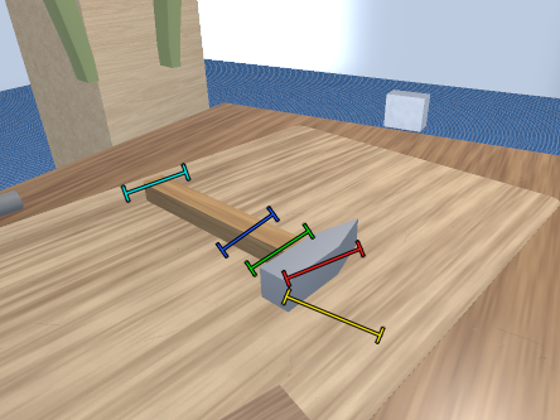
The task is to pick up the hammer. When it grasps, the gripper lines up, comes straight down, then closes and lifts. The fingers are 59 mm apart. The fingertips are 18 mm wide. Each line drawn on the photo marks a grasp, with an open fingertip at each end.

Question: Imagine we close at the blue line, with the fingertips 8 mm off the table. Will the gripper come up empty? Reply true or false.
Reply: false
